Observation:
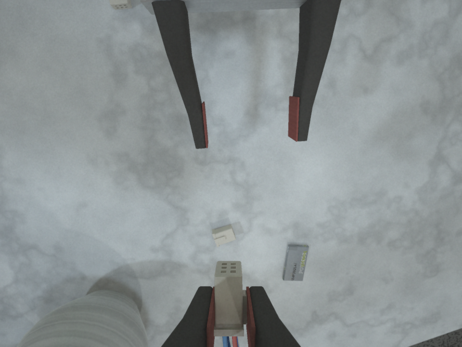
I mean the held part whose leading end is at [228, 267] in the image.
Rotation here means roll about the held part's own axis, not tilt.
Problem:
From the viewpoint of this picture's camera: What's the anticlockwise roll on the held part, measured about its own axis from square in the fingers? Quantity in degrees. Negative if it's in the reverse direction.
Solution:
-1
